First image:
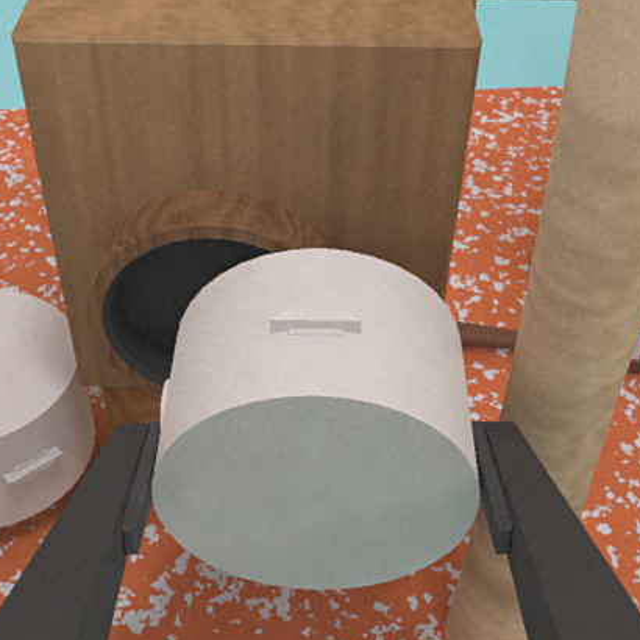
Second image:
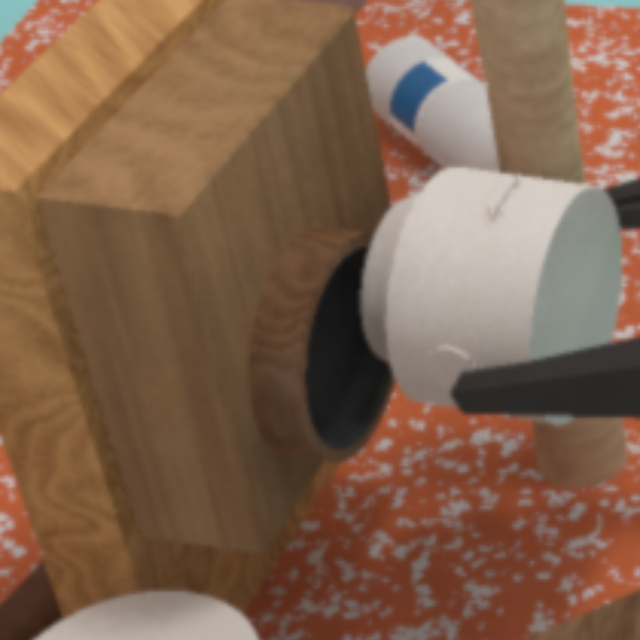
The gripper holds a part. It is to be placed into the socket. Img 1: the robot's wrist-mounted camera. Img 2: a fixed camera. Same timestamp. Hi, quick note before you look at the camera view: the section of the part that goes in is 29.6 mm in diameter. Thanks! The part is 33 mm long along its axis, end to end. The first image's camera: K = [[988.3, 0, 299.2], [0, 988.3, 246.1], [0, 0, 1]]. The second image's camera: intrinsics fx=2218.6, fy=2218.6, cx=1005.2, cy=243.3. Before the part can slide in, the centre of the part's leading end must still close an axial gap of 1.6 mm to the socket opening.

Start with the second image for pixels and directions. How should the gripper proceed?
Shift the part 12.8 mm down in the image and 10.2 mm closer to the camera. Then push it straight in.
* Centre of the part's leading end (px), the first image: (319, 318)
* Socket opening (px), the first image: (214, 323)
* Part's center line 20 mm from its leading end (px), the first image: (316, 422)
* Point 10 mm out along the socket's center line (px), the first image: (209, 372)
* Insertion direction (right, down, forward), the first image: [0.01, -0.65, 0.76]
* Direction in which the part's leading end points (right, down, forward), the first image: [0.03, -0.65, 0.76]
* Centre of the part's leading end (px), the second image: (399, 278)
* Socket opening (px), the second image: (354, 348)
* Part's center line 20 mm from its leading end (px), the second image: (508, 295)
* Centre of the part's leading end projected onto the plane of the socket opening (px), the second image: (390, 277)
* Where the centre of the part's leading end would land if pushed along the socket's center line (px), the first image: (319, 310)

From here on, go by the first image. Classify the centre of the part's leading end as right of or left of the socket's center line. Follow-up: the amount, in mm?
16.0 mm right
